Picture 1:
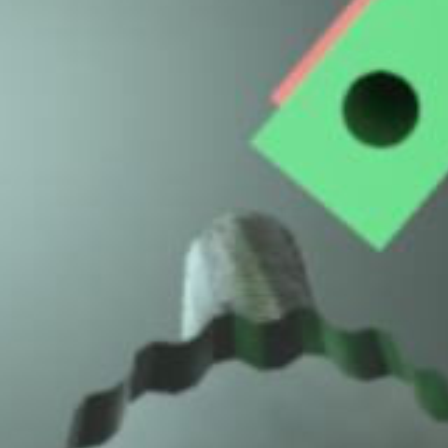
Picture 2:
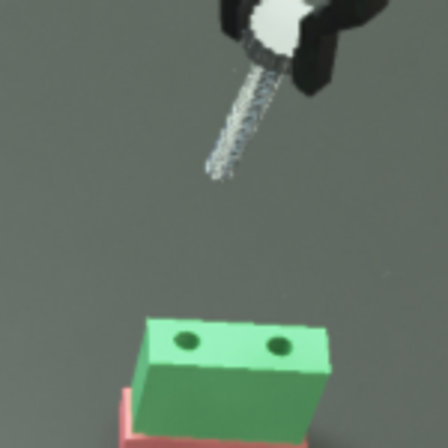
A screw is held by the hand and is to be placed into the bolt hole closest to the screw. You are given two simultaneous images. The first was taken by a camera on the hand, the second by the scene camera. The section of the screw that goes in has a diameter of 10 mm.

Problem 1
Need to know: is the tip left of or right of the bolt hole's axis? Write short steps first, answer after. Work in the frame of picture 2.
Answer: Tip at x=219, y=169, bolt hole at x=187, y=340
Gap along the axis ≈ 78.6 mm
Pushed straight in, it lands at x=175, y=333
Its miss has a component of 13.9 px left
Scale that way ≈ 2.66 px/mm
Offset = 13.9 / 2.66 = 5.2 mm
=> Left
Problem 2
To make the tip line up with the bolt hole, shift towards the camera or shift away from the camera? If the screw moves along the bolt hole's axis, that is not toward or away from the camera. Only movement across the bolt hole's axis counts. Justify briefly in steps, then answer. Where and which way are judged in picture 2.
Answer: Tip at x=219, y=169, bolt hole at x=187, y=340
Gap along the axis ≈ 78.6 mm
Pushed straight in, it lands at x=175, y=333
Its miss has a component of 4.7 px away from the camera
Scale that way ≈ 1.93 px/mm
Offset = 4.7 / 1.93 = 2.4 mm
=> Towards
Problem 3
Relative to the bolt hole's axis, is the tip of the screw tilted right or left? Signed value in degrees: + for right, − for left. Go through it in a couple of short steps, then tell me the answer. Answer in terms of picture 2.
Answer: Tip at x=219, y=169
50 mm back along its center line: x=272, y=60
If it were straight, that would be at x=253, y=43
The difference has a component of 22.8 px right
At about 3.24 px/mm, that's 22.8 / 3.24 = 7.0 mm
Its back end leans asin(7.0 / 50) = 8° that way, so its tip points left
=> -8
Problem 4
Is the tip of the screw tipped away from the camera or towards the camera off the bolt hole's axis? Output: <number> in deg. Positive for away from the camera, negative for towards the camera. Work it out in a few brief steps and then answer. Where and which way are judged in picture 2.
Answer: Tip at x=219, y=169
50 mm back along its center line: x=272, y=60
If it were straight, that would be at x=253, y=43
The difference has a component of 10.9 px towards the camera
At about 2.07 px/mm, that's 10.9 / 2.07 = 5.3 mm
Its back end leans asin(5.3 / 50) = 6° that way, so its tip points away from the camera
=> 6
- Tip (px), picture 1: x=245, y=267
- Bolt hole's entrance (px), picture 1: x=381, y=109
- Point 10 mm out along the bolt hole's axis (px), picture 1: x=375, y=121
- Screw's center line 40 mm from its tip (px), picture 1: x=260, y=430
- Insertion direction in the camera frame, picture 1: [0.00, -0.07, 1.00]
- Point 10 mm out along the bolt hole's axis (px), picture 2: x=192, y=322
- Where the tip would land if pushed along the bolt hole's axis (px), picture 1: x=338, y=118
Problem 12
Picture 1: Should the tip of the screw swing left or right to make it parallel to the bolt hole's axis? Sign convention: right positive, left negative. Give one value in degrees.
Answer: 10
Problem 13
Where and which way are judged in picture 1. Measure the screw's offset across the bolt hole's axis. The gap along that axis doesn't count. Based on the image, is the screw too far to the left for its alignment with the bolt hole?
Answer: Yes
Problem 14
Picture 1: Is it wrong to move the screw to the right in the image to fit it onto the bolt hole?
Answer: No
